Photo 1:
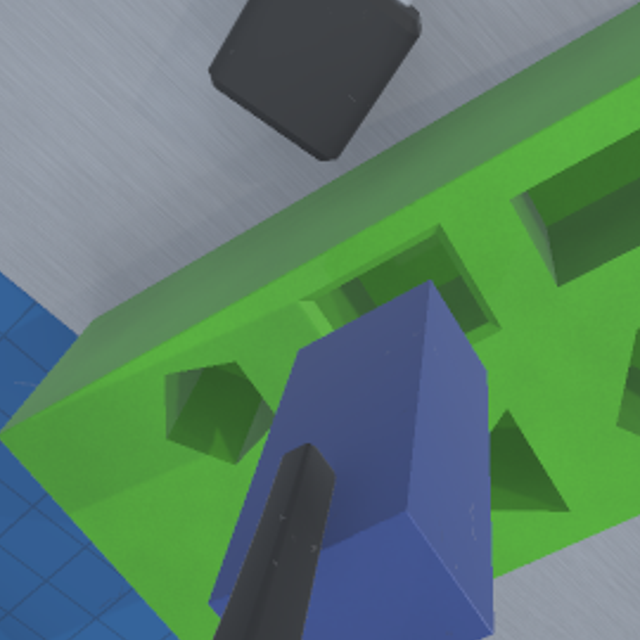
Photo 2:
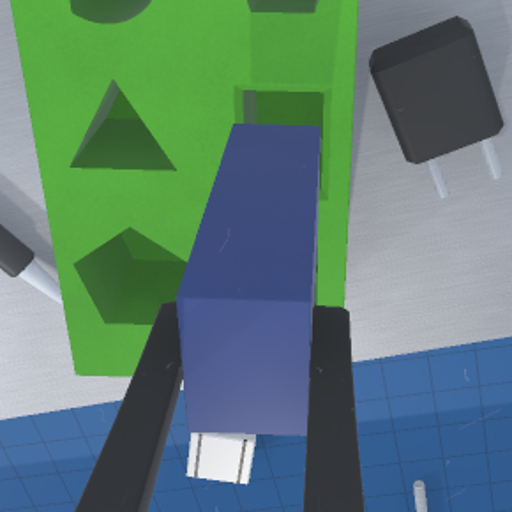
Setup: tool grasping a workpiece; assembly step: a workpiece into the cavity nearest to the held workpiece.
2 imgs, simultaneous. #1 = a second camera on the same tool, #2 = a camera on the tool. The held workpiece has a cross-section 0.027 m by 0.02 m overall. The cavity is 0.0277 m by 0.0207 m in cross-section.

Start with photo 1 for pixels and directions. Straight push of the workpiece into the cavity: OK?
Yes. It's lined up and straight, so guide it straight in.
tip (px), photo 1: (393, 360)
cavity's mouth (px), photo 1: (400, 315)
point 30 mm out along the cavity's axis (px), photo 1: (389, 384)
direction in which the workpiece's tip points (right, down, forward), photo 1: [0.02, -0.49, 0.87]
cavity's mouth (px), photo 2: (282, 144)
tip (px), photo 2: (277, 177)
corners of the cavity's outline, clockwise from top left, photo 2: (241, 92), (323, 94), (321, 193), (244, 191)
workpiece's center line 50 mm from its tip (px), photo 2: (257, 297)
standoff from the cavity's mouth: 20.3 mm
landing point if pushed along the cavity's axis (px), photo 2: (282, 144)
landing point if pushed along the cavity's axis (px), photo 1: (400, 315)

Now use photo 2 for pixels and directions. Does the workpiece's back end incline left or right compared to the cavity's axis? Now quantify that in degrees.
0°
